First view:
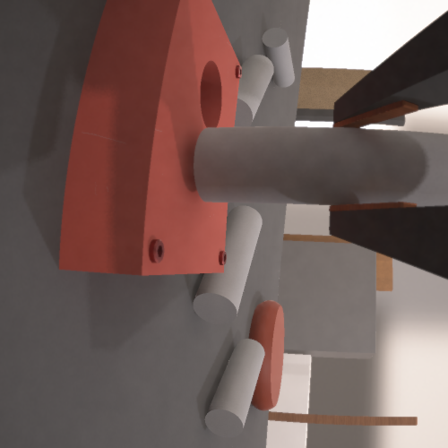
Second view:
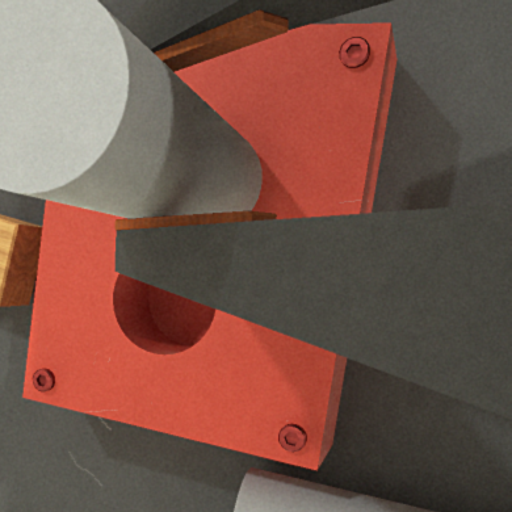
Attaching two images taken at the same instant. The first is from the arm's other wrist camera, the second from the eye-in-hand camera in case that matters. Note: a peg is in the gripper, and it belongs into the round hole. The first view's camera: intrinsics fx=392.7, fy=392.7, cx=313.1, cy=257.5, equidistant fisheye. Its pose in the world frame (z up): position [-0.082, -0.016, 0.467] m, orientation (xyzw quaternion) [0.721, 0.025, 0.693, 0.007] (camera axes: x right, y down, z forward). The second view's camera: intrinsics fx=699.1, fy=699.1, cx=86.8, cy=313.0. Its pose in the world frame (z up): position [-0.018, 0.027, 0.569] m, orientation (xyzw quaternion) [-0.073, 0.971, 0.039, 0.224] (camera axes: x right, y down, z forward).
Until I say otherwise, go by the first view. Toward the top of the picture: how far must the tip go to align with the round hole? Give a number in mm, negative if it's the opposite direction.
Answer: 21.5
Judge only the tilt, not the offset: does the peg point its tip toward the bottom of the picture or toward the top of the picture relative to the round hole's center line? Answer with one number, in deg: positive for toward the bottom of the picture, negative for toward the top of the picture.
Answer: 1
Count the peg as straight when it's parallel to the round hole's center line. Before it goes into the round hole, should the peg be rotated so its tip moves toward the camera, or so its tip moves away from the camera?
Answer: It should be rotated so its tip moves toward the camera.
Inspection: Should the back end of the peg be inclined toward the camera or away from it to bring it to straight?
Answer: The back end should be inclined 2° away from the camera.
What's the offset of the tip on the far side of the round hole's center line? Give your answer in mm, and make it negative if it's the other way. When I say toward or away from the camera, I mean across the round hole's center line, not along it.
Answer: -15.8
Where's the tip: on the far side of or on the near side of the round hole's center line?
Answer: near side
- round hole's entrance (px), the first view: (211, 95)
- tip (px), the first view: (207, 165)
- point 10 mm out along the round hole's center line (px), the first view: (241, 94)
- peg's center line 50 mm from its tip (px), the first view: (383, 168)
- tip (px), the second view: (207, 181)
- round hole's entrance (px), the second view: (162, 300)
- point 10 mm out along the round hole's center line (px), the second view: (145, 301)
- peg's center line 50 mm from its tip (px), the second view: (118, 134)
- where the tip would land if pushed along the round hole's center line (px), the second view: (212, 183)
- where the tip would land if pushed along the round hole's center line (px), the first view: (195, 165)
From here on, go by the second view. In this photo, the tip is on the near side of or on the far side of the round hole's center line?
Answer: near side
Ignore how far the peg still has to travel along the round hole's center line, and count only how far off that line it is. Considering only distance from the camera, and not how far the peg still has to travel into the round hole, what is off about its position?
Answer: It is too close to the camera
